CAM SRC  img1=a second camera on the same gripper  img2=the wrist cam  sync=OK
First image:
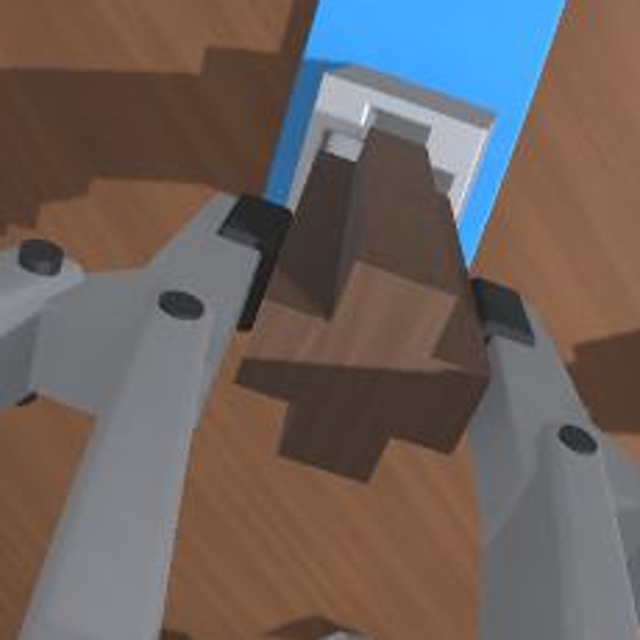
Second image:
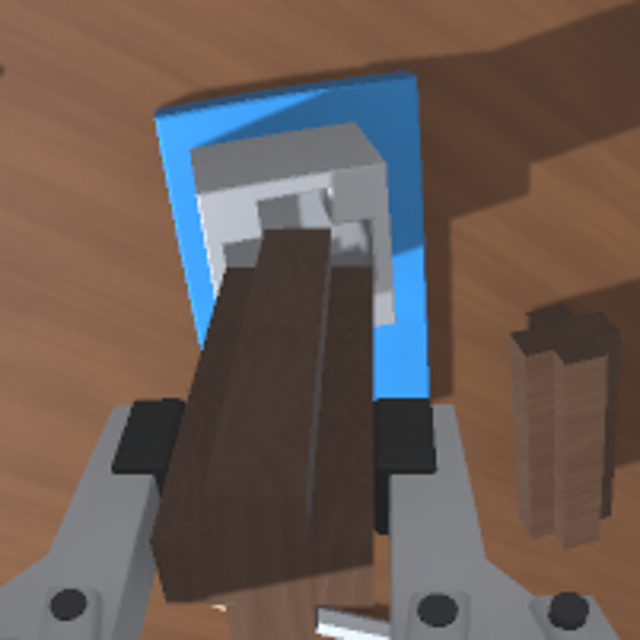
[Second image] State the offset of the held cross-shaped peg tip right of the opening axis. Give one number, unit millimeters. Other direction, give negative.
-2.5
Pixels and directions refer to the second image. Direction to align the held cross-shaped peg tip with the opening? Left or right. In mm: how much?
2.5 mm right
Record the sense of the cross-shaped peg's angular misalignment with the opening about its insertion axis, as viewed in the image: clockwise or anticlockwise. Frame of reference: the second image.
clockwise
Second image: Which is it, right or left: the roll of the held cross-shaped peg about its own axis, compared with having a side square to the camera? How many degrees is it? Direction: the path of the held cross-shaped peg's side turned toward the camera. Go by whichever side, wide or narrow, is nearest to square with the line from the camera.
10° left
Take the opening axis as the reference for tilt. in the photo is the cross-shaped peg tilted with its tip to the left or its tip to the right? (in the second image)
right
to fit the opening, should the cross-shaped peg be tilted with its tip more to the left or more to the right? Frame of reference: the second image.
left
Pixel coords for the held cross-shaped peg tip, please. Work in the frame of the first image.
(373, 199)
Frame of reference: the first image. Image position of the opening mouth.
(378, 180)
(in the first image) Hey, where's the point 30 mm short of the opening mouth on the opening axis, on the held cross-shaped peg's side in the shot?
(338, 215)
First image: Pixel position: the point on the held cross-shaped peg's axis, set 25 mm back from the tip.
(371, 242)
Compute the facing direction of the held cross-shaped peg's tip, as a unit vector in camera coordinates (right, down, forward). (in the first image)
[0.07, -0.36, 0.93]
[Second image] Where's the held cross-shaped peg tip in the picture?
(301, 294)
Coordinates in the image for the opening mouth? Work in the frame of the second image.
(302, 262)
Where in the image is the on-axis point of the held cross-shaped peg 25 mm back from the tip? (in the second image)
(290, 368)
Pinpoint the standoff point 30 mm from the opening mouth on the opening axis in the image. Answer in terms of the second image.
(330, 334)
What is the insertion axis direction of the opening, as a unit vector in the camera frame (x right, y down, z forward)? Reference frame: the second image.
[-0.23, -0.63, 0.74]
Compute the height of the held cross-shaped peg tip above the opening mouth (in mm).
13.3
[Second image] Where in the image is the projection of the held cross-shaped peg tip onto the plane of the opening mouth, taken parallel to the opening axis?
(290, 264)
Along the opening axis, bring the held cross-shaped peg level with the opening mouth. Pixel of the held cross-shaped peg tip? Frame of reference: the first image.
(388, 185)
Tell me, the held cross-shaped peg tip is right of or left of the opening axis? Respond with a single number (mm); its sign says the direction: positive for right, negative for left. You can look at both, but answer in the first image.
2.4
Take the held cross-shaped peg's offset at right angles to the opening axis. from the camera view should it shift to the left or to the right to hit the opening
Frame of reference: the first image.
to the left
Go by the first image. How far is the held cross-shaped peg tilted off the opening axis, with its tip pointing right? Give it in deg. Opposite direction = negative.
-13
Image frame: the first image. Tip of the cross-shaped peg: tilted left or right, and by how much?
Left by 13°
